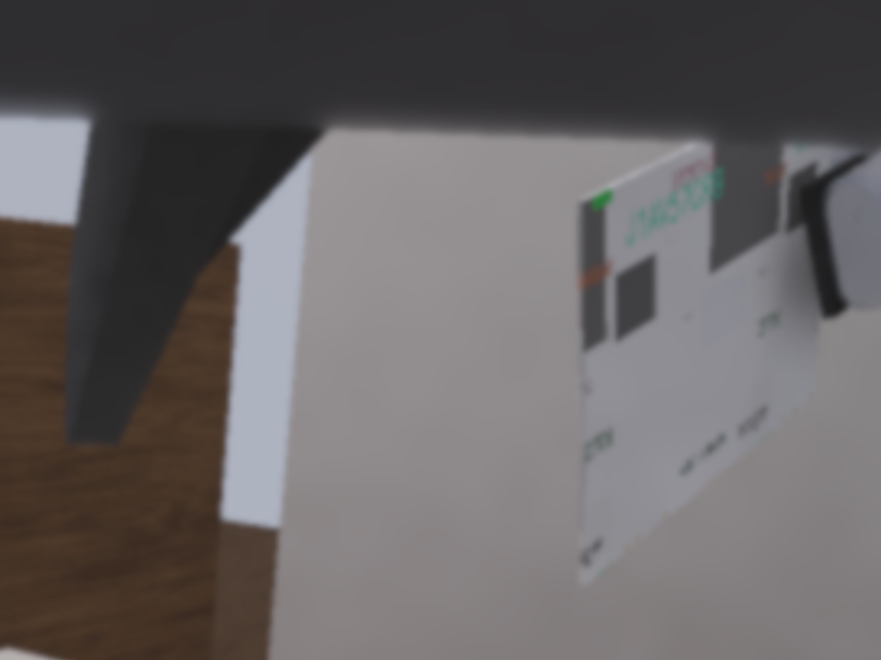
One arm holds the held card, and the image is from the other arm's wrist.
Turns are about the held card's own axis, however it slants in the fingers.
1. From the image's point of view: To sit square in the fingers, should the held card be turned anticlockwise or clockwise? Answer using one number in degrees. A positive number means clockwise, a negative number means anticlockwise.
-13
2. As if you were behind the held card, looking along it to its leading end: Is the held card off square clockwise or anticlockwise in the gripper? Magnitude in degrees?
Anticlockwise, 13°
